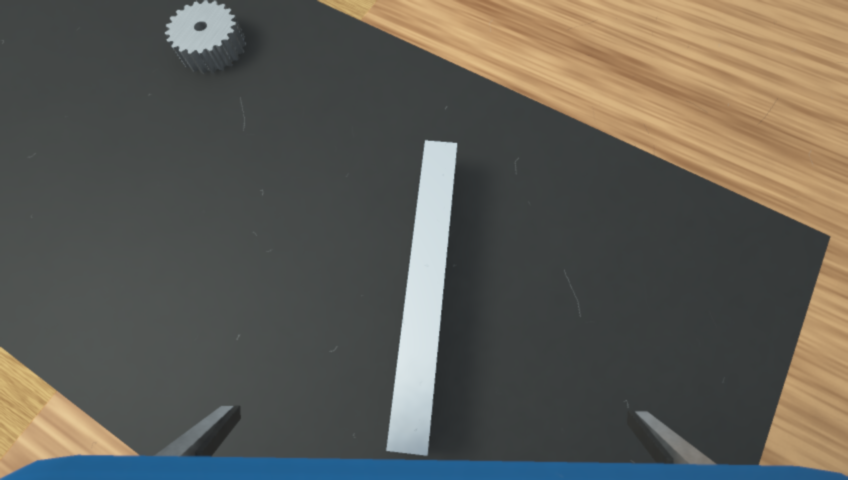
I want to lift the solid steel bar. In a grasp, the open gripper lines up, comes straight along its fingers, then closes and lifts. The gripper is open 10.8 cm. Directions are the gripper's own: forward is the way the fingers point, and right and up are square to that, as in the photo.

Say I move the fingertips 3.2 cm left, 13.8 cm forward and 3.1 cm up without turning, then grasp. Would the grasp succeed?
No.

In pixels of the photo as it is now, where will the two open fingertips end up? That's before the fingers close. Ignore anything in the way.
(281, 236) and (473, 237)

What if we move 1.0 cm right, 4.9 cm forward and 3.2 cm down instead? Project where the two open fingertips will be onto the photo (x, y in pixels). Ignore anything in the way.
(320, 424) and (595, 428)

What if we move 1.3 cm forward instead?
(257, 390) and (608, 394)

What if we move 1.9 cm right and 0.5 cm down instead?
(309, 428) and (695, 434)

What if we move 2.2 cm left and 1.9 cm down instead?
(168, 471) and (543, 477)

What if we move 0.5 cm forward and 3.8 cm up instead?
(241, 276) and (627, 279)

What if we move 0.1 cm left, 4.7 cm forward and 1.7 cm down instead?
(290, 390) and (570, 393)
